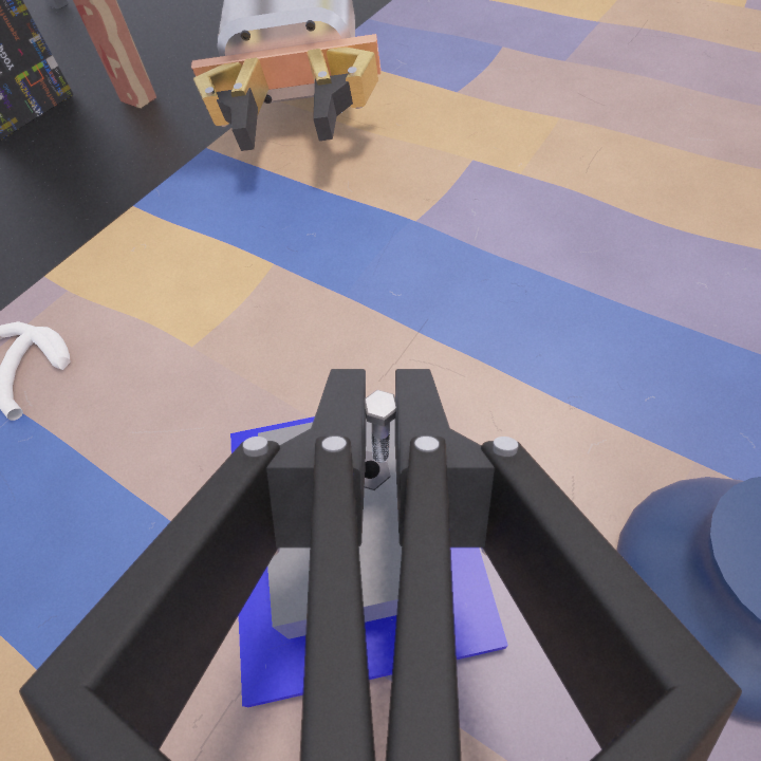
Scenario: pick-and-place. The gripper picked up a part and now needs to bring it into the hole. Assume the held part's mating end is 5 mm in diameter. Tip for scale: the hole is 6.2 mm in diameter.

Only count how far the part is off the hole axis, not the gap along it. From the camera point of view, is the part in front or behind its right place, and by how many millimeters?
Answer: In front, 2.2 mm
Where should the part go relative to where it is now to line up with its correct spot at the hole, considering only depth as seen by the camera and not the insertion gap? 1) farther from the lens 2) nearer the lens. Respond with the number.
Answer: 1
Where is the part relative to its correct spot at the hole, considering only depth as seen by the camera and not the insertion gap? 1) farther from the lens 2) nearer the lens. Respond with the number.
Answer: 2
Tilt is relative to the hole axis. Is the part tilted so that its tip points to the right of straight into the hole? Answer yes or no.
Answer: no
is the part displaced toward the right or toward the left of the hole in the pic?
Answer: toward the right
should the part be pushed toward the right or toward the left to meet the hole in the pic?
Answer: toward the left
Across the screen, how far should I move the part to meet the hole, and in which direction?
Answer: 3.8 mm to the left
